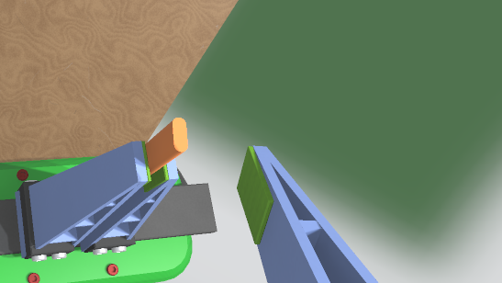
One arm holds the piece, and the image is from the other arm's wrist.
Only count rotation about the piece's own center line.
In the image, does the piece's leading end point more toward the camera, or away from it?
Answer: Toward
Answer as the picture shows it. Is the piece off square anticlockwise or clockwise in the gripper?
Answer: Clockwise
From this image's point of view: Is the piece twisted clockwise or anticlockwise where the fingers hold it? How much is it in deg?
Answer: Clockwise, 6.1°
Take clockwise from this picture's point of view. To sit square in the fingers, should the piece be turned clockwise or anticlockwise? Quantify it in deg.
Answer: Anticlockwise, 6.1°
